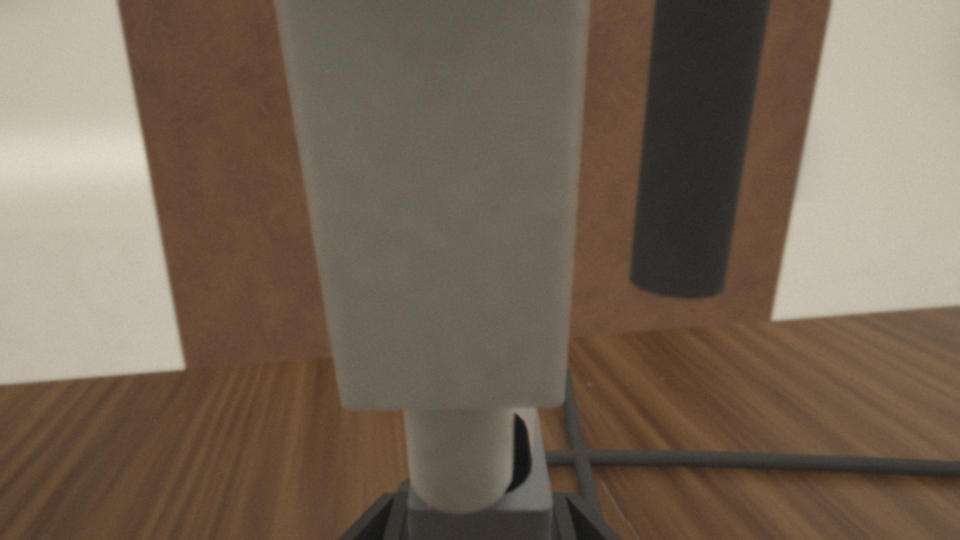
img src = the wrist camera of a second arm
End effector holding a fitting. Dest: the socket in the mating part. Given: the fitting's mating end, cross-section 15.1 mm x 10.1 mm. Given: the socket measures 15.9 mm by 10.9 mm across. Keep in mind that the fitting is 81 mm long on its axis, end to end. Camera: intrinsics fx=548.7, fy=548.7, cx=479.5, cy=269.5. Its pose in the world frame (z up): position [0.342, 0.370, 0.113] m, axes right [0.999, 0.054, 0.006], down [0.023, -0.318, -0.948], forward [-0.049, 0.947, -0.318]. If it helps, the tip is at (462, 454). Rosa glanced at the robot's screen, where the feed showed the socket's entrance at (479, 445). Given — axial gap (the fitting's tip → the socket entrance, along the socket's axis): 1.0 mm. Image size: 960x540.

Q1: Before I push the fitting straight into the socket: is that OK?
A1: Not yet. Tilt the fitting's tail end 6.5° away from the camera, pivoting on its tip. Move the fitting 1.9 mm right and 2.8 mm away from the camera. Then slide it straight in.
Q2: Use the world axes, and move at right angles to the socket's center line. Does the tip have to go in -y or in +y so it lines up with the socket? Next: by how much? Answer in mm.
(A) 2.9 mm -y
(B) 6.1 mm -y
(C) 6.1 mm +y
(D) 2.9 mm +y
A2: D
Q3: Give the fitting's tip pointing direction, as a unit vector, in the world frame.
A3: [0.02, 0.13, -0.99]
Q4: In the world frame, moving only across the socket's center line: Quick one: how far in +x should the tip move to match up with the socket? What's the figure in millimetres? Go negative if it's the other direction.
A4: 1.7
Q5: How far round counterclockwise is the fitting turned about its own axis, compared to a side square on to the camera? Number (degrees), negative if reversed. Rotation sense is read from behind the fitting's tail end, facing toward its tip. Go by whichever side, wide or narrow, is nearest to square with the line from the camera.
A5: -3.4
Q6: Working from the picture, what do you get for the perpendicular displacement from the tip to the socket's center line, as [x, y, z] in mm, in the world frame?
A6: [1.7, 2.9, 0.1]
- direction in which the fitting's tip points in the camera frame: [0.02, 0.90, 0.44]
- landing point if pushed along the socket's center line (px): (462, 462)
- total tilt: 6.6°
